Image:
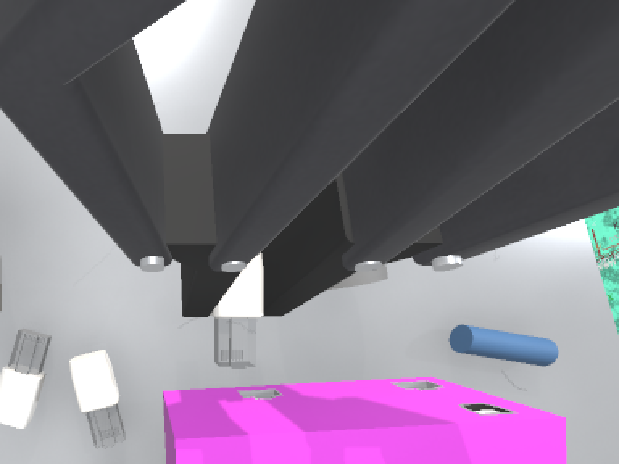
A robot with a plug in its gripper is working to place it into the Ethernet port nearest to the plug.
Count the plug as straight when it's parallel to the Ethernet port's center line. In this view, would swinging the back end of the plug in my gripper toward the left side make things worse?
No
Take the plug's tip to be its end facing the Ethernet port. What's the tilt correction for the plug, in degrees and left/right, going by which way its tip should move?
3° right
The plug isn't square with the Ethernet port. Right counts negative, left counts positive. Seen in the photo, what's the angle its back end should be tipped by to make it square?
3°
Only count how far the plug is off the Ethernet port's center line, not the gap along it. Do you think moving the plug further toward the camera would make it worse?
Yes
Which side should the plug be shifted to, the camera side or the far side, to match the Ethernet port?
The far side, 11.4 mm.
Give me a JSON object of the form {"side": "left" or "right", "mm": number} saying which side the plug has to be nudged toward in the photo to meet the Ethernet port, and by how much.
{"side": "right", "mm": 7.5}
